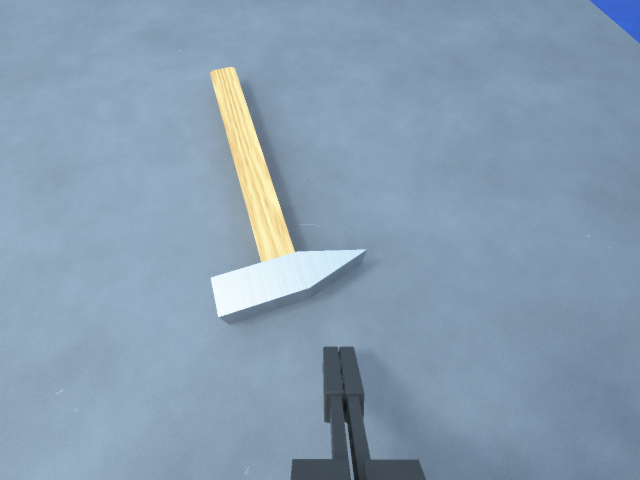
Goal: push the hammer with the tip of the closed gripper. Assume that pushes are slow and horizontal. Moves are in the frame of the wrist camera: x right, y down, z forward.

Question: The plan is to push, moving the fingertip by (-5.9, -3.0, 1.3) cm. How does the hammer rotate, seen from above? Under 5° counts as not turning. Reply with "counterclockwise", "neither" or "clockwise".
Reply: clockwise

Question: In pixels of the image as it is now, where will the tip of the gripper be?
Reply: (221, 290)
